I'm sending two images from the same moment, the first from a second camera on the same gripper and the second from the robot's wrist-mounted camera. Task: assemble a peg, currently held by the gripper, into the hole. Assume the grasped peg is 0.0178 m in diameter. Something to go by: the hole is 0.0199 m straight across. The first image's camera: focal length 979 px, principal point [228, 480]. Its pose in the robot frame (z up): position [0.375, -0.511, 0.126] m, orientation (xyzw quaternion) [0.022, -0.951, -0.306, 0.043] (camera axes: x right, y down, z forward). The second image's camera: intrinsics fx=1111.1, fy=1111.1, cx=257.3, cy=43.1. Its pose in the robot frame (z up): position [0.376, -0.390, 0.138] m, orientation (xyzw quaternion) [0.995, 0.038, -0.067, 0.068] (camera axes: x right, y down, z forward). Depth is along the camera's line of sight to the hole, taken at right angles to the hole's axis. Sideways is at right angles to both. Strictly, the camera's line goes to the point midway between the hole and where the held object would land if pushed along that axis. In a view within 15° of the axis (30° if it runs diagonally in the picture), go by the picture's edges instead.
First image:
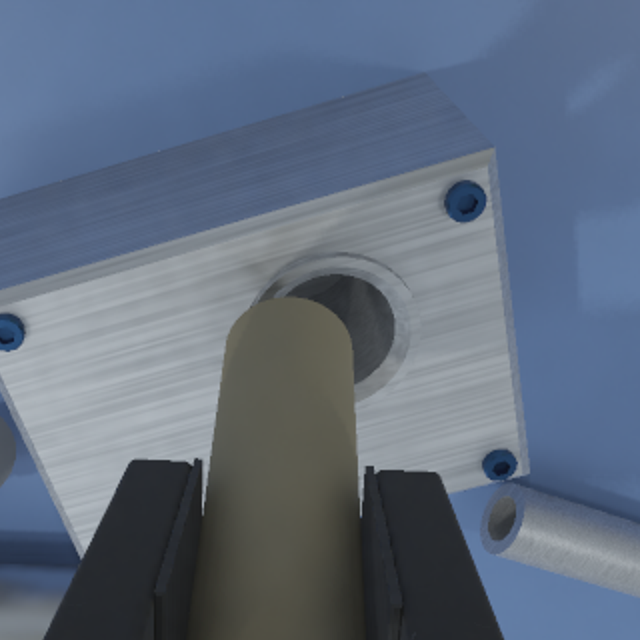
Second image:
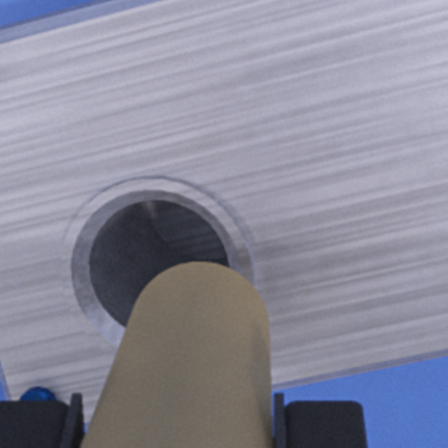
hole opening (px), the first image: [332, 341]
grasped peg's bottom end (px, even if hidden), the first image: [288, 345]
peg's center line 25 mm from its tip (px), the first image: [283, 455]
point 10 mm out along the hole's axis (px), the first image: [343, 374]
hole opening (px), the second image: [155, 274]
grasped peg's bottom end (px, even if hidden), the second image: [200, 325]
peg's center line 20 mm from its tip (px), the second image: [191, 381]
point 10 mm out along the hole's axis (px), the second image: [137, 301]
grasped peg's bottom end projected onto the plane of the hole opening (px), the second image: [211, 303]
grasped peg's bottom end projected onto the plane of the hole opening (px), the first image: [282, 320]

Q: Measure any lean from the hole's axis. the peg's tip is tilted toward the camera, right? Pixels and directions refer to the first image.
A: yes

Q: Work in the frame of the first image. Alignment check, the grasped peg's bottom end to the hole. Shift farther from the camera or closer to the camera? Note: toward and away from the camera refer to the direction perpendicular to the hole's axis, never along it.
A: farther

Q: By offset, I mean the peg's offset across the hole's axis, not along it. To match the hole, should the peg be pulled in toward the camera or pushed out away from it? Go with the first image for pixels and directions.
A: Pushed out

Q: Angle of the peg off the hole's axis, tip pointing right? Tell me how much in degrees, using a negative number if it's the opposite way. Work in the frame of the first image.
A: 9

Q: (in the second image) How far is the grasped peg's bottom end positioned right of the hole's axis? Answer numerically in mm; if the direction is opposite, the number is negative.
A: 8.6

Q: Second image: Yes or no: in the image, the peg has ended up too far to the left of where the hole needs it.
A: No
